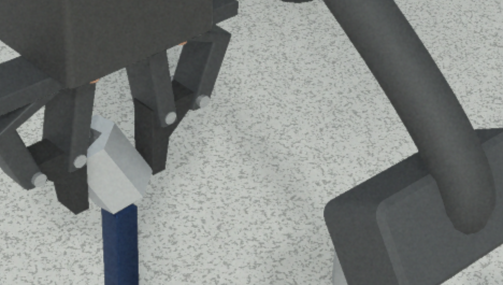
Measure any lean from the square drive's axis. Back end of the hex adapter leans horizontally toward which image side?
Left

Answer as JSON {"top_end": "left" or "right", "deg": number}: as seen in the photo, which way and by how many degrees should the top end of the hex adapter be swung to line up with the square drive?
{"top_end": "right", "deg": 30}

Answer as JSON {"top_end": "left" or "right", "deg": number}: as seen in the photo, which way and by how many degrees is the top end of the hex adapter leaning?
{"top_end": "left", "deg": 30}

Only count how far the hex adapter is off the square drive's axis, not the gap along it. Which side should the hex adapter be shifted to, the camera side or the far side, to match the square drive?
The far side, 3 mm.

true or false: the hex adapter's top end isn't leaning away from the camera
true

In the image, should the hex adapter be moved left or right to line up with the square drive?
Left
